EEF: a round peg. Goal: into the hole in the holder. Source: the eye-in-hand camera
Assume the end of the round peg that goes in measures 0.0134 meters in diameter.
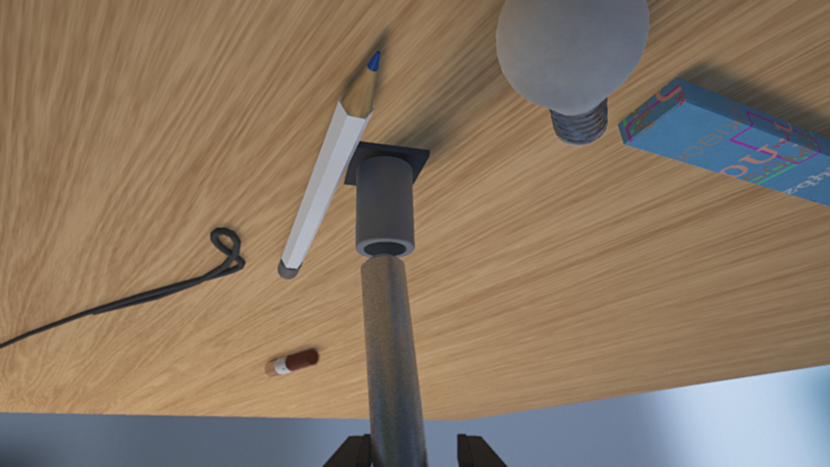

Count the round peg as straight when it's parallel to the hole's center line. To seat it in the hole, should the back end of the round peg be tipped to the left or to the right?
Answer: left

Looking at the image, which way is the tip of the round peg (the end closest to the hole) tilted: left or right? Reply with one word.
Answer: left

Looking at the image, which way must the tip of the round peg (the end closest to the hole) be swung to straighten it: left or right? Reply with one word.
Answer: right

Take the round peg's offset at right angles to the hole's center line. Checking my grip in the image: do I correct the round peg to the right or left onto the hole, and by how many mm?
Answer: Right, 1 mm

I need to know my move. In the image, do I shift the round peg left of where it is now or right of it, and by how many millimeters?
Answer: Right of it, 1 mm

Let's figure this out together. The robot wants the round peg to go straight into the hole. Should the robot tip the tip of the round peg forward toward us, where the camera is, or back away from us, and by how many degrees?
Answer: Forward toward us, 10 degrees.

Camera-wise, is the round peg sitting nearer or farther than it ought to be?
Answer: nearer

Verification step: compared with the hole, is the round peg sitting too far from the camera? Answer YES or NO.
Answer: NO
